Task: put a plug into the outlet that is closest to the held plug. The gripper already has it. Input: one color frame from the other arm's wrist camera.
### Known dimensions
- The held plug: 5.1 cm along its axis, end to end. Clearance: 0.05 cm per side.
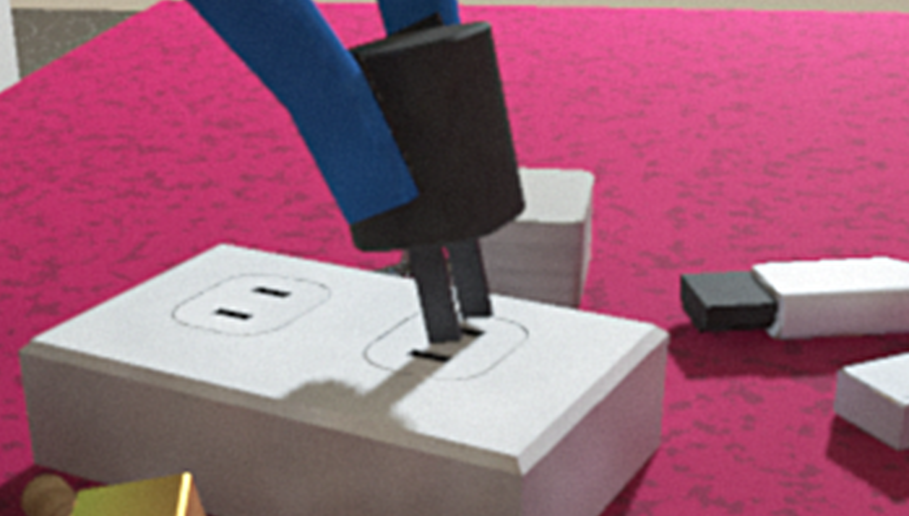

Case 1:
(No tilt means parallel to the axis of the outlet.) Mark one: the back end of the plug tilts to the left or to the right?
left

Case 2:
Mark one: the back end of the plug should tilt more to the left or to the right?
right

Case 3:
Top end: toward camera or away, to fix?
toward

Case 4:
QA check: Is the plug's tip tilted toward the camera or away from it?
The tip is tilted 7° toward the camera.

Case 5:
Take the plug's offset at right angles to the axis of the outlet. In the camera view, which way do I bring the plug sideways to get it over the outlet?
To the left

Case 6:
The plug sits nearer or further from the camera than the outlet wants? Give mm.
Further, 4 mm.

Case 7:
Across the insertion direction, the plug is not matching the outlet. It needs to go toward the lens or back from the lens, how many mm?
Toward the lens, 4 mm.
